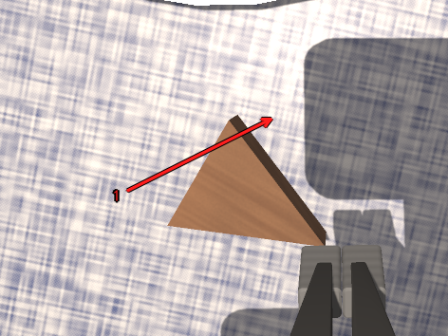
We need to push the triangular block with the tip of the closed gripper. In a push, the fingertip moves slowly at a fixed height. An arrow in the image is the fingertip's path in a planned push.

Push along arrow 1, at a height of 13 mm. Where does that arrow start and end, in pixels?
From (128, 190) to (270, 119)

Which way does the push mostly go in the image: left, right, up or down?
right

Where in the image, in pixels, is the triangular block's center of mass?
(244, 191)

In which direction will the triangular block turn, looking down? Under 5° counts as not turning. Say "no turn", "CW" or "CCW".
CW
